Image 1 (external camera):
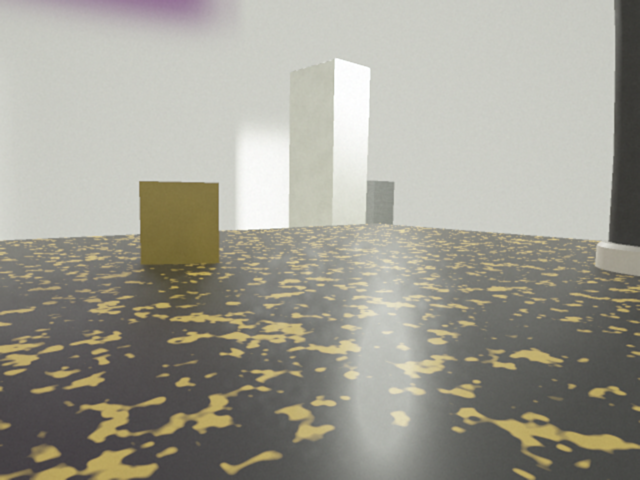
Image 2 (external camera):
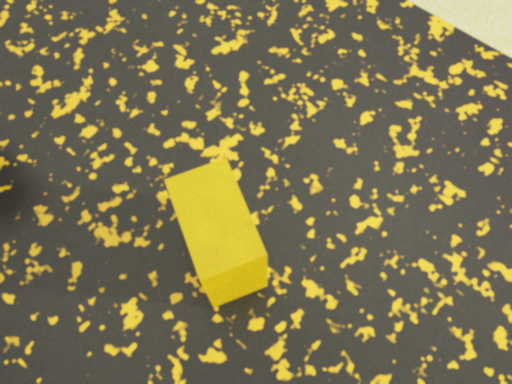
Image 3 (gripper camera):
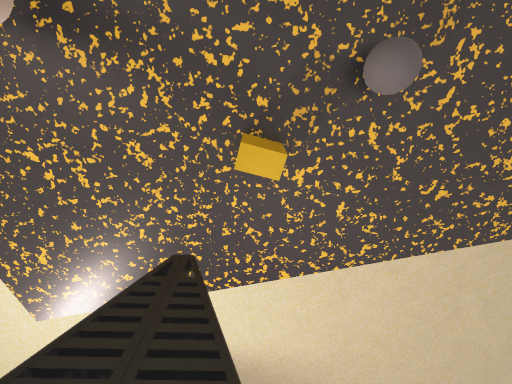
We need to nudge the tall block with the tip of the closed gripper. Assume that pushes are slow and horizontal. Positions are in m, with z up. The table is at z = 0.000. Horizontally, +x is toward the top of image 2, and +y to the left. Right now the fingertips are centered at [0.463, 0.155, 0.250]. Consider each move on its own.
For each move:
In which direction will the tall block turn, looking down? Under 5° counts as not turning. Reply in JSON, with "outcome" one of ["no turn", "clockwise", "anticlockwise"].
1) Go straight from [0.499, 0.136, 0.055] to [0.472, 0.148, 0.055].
{"outcome": "clockwise"}
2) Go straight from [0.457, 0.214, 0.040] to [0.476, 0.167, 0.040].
{"outcome": "anticlockwise"}
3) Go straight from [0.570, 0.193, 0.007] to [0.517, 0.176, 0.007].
{"outcome": "no turn"}
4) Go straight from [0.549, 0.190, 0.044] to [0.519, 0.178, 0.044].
{"outcome": "no turn"}
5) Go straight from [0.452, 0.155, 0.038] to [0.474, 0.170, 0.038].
{"outcome": "clockwise"}
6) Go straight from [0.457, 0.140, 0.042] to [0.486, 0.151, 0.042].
{"outcome": "anticlockwise"}
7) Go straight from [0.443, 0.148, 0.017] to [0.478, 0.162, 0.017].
{"outcome": "no turn"}
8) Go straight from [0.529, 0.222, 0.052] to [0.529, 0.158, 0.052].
{"outcome": "clockwise"}
